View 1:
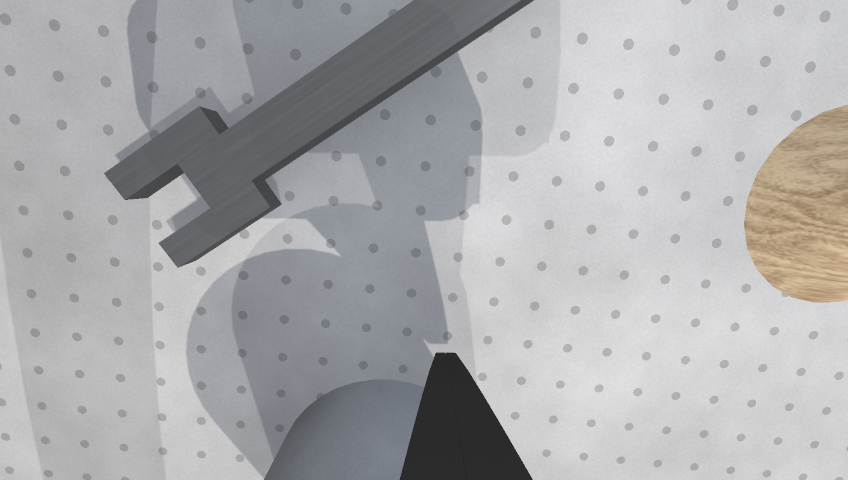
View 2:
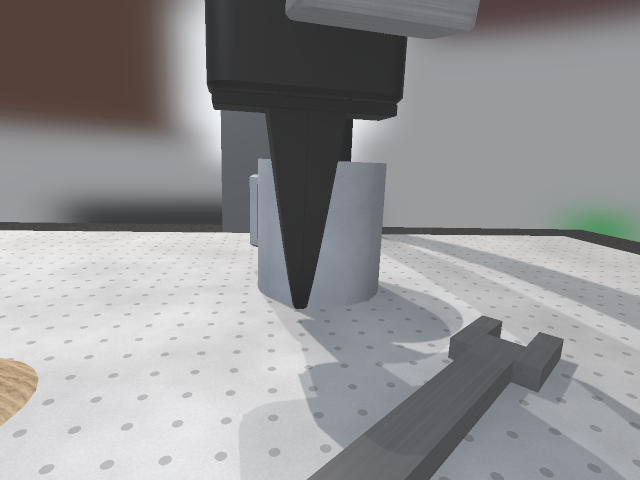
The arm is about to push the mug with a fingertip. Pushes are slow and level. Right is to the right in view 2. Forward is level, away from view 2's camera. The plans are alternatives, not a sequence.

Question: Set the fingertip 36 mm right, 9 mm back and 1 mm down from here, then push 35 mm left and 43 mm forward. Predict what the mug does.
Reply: It slides, and turns clockwise by about 10° (seen from above).

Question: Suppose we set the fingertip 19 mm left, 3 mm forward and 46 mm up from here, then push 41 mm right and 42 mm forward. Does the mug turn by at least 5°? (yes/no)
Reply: yes

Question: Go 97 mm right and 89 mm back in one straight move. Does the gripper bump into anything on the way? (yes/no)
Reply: yes

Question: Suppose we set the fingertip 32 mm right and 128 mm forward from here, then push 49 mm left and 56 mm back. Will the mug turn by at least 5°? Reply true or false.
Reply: true

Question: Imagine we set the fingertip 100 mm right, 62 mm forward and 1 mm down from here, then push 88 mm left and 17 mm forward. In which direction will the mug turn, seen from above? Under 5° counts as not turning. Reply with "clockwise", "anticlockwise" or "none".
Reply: anticlockwise

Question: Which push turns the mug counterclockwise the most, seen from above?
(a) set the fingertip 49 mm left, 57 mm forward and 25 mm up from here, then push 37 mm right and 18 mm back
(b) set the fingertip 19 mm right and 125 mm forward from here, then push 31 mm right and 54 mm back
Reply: (a)

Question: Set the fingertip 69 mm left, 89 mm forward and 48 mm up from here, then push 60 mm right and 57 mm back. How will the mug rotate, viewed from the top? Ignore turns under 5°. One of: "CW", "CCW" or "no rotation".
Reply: CCW

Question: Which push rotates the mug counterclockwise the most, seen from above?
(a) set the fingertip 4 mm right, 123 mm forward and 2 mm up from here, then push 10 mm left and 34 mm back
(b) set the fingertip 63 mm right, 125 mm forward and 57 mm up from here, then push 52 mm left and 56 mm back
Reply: (a)

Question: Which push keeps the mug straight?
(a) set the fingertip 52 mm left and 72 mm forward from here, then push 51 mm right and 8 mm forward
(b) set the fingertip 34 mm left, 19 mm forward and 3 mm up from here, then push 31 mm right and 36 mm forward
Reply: (b)
